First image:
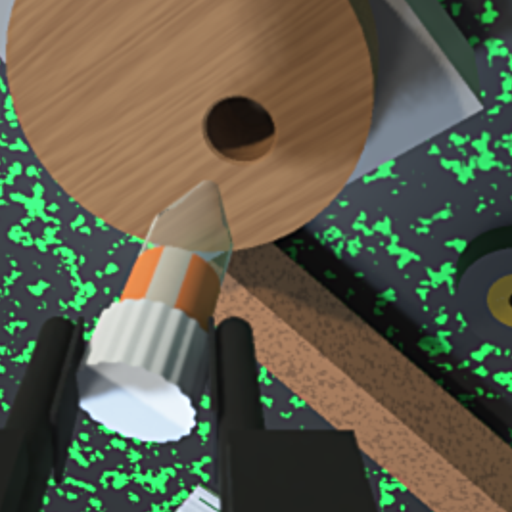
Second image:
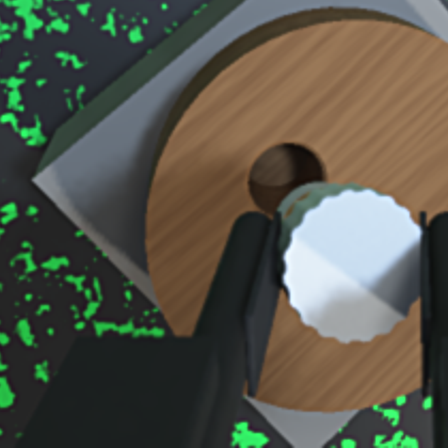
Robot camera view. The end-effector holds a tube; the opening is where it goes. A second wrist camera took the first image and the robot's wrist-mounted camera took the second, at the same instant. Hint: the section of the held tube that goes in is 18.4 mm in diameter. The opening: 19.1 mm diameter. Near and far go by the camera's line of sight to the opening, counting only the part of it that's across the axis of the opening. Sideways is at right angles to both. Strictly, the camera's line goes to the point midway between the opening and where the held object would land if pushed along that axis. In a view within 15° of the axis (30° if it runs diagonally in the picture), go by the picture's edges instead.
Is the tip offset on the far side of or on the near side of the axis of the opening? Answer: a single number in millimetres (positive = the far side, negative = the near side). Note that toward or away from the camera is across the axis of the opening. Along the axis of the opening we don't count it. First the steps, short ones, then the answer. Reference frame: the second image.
The second image: tip at (306, 218), opening at (286, 181)
The first image: tip at (209, 187), opening at (239, 131)
Let g be the gap along the axis, d the offset away from the second image's camera, and s the offset to the right in the second image
s ≈ 1.1 mm
In the second image it looks 9.2 mm out along the axis: 0.34 g + 0.94 d - 0.01 s = 9.2
In the first image it looks 15.0 mm out along the axis: 0.47 g - 0.64 d + 0.61 s = 15.0
Solving: g = 29.4 mm, d = -0.8 mm
Final answer: -0.8
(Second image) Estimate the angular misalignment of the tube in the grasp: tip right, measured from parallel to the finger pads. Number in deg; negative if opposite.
-14
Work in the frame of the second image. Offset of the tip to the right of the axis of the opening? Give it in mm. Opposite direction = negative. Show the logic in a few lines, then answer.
Tip at (306, 218), opening at (286, 181)
Gap along the axis ≈ 29.7 mm
Pushed straight in, it lands at (289, 176)
Its miss has a component of 4.4 px right
Scale that way ≈ 4.06 px/mm
Offset = 4.4 / 4.06 = 1.1 mm
Final answer: 1.1
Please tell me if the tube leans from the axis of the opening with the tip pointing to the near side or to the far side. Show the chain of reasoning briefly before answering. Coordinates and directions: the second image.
Tip at (306, 218)
50 mm back along its center line: (348, 257)
If it were straight, that would be at (350, 328)
The difference has a component of 61.1 px to the near side
At about 5.69 px/mm, that's 61.1 / 5.69 = 10.7 mm
Its tail end leans asin(10.7 / 50) = 12° that way, so its tip points to the far side
Final answer: far side
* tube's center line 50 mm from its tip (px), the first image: (145, 368)
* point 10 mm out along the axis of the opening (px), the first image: (231, 147)
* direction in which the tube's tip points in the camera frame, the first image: [0.25, -0.55, 0.80]
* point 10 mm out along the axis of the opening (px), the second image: (291, 194)
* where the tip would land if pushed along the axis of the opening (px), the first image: (236, 134)
